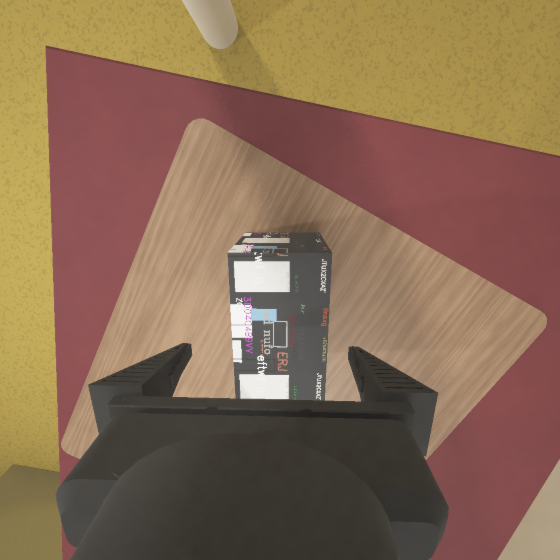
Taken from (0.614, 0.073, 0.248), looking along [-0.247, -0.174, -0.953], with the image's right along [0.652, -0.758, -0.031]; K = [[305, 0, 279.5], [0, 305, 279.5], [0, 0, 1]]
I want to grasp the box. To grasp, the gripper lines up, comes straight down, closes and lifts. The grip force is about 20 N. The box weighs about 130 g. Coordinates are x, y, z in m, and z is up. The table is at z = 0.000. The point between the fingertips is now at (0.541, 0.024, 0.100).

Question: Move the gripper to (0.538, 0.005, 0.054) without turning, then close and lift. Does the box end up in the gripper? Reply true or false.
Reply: true

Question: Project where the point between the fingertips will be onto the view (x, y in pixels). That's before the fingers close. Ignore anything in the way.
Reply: (290, 336)

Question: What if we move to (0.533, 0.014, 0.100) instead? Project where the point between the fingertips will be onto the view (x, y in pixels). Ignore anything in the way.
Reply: (273, 371)

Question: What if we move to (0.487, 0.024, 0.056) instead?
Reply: (225, 368)

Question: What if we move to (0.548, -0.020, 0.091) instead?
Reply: (334, 379)

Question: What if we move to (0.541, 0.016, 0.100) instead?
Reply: (280, 359)

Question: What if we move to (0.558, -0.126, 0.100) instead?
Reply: (470, 475)

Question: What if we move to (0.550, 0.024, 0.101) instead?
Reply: (279, 342)

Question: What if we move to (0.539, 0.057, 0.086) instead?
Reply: (224, 306)
